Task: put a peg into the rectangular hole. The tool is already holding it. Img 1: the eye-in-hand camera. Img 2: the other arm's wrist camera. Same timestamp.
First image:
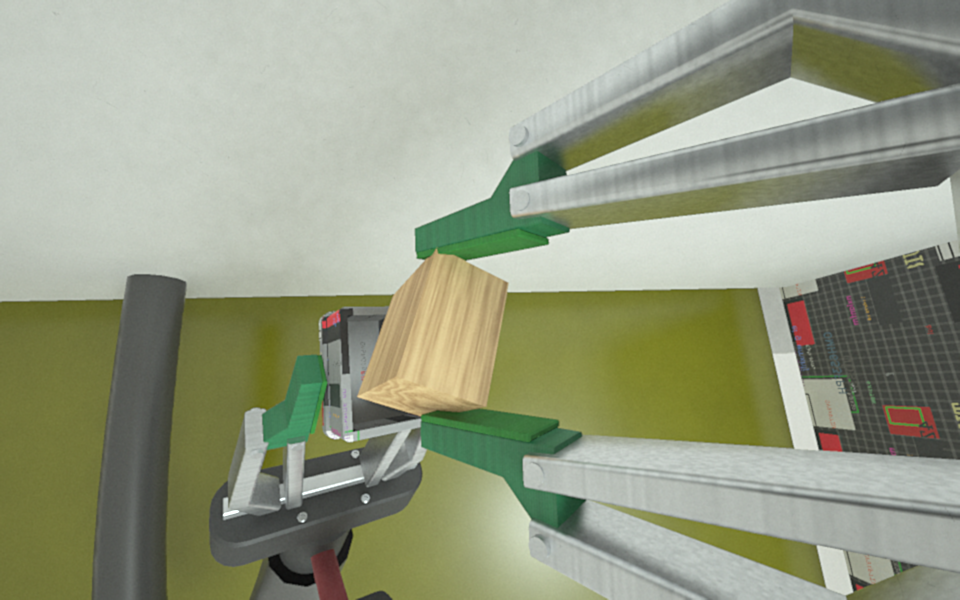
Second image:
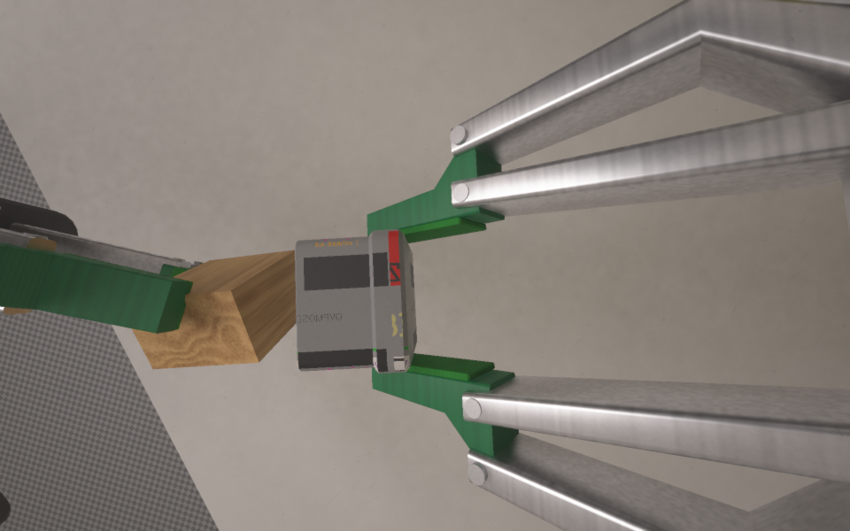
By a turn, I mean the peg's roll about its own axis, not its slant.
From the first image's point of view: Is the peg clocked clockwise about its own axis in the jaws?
Yes
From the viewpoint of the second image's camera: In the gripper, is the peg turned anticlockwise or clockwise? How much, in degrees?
Anticlockwise, 24°
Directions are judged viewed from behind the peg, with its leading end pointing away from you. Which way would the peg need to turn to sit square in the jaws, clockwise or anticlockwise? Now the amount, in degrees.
Anticlockwise, 24°
